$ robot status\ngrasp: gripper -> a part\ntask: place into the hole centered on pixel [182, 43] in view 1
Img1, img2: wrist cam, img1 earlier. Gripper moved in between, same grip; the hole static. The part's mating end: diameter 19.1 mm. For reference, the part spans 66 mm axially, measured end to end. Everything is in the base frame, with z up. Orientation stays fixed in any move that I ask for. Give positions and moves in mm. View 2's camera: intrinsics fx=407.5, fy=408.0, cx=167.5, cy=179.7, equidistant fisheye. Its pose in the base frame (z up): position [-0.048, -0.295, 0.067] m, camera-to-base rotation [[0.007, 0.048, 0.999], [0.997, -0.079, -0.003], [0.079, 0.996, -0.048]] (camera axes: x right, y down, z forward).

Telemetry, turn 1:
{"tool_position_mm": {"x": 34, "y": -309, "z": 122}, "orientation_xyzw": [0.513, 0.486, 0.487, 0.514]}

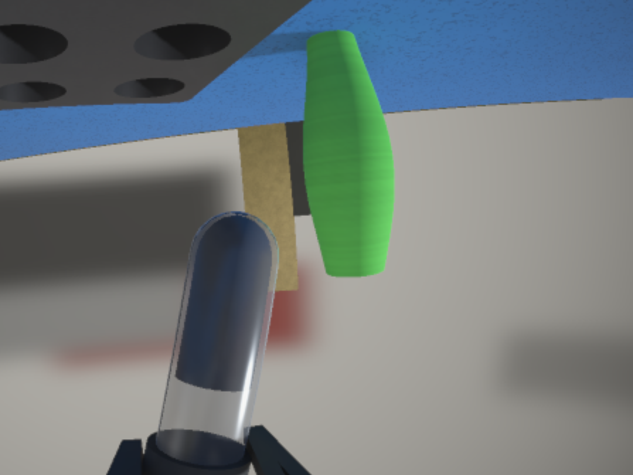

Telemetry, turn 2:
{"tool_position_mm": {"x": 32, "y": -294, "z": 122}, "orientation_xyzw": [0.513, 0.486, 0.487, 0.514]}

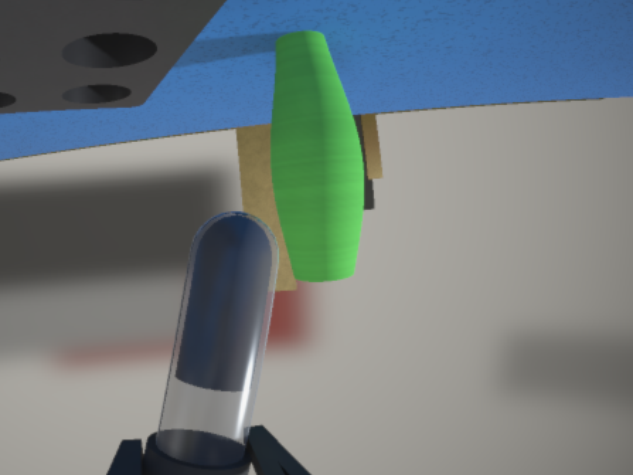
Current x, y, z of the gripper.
{"x": 32, "y": -294, "z": 122}

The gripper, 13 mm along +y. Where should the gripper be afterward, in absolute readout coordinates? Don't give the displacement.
{"x": 32, "y": -281, "z": 122}

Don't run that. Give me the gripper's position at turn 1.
{"x": 34, "y": -309, "z": 122}
